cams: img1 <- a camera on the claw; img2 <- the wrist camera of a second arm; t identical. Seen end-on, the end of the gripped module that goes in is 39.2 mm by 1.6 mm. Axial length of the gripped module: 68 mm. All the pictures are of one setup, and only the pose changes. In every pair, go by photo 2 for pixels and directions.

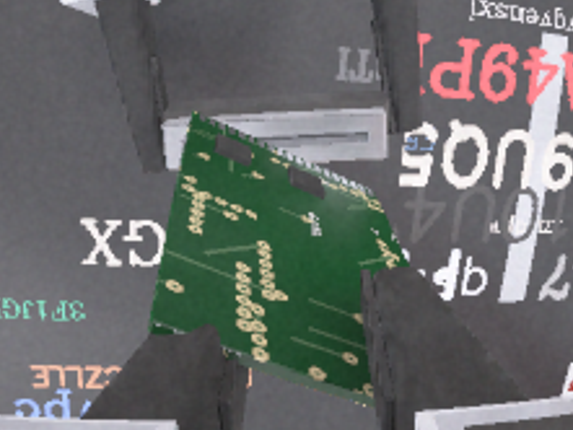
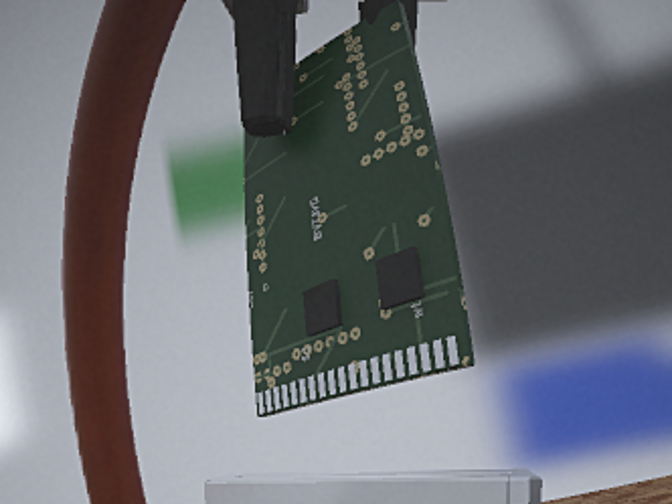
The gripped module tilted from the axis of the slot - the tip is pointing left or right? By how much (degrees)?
Right, 4.6 deg
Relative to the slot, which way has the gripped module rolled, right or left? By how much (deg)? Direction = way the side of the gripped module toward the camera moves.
Left, 30.1 deg
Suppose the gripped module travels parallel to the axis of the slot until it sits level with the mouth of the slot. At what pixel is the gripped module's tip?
(351, 474)

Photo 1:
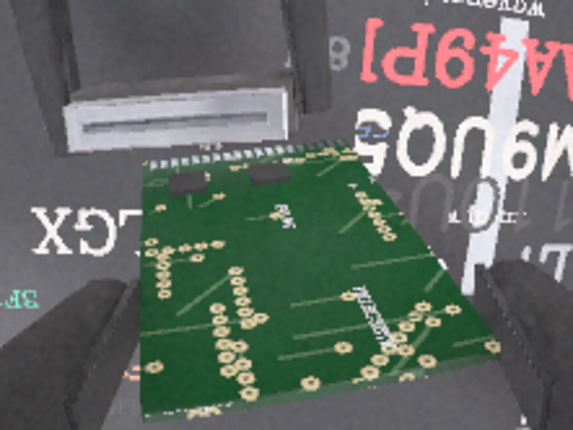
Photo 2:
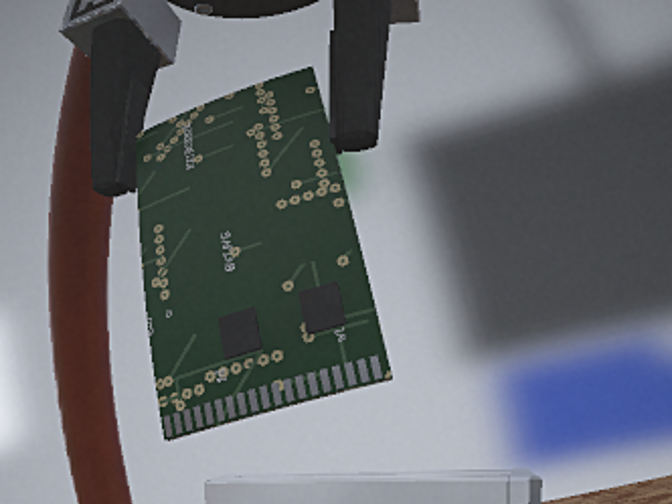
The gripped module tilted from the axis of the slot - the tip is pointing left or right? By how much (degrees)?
Right, 10.0 deg
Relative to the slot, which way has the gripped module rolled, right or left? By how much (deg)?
0.0 deg
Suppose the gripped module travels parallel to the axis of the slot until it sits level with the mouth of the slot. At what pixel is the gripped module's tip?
(274, 471)

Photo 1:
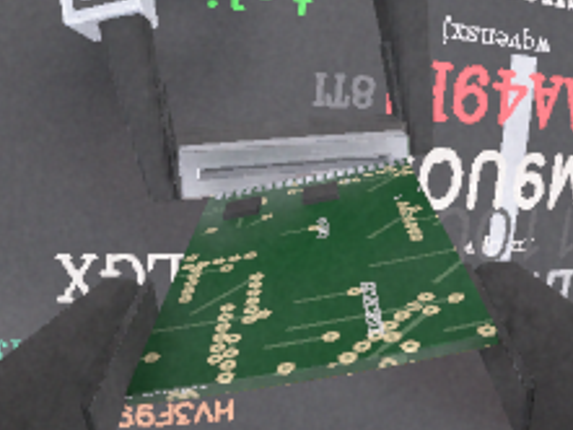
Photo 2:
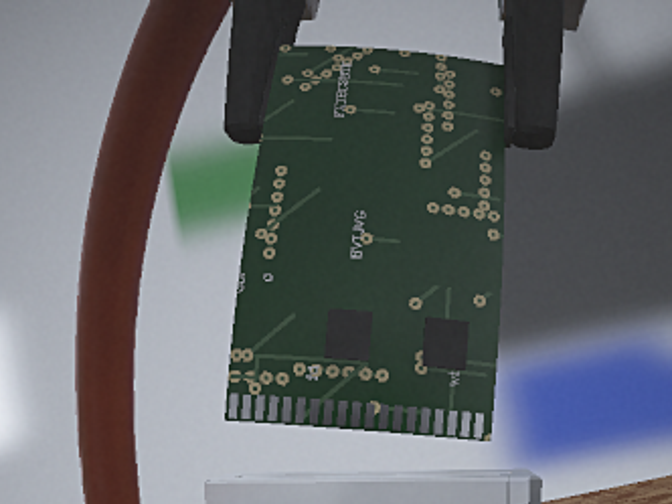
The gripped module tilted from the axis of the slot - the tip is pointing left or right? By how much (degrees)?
Left, 6.3 deg
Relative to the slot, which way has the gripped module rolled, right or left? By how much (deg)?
Right, 8.4 deg
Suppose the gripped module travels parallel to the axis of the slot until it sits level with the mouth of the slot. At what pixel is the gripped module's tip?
(358, 473)
